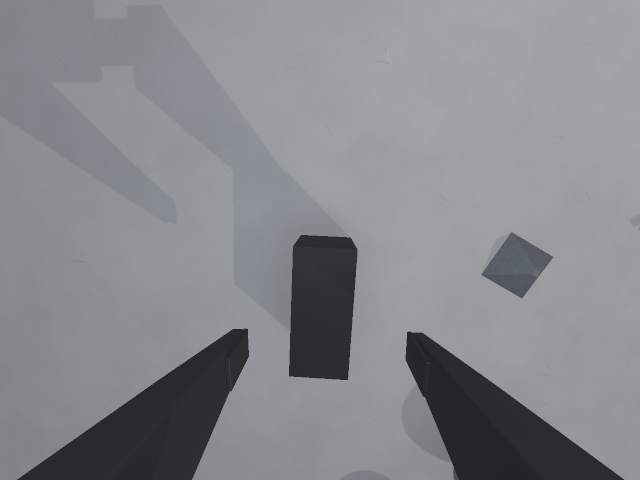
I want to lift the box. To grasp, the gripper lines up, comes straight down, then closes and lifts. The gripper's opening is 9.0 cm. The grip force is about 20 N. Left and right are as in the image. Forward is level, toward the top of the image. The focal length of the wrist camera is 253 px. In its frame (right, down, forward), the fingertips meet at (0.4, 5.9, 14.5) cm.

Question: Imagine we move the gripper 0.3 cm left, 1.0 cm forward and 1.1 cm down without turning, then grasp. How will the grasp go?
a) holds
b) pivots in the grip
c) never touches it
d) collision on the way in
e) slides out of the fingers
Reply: c

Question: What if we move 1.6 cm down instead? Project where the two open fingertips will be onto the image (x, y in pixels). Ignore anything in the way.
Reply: (256, 329) and (398, 331)

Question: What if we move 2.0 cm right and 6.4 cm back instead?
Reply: (285, 437) and (433, 442)

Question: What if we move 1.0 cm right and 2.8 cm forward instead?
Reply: (264, 296) and (427, 299)

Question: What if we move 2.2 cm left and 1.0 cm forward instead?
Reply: (210, 325) and (367, 328)

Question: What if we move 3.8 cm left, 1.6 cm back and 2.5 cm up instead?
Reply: (158, 399) and (340, 404)

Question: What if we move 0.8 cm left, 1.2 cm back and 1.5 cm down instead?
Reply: (245, 345) and (385, 348)

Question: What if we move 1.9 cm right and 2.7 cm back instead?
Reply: (281, 384) and (435, 388)

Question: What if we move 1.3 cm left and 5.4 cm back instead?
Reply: (231, 422) and (378, 427)
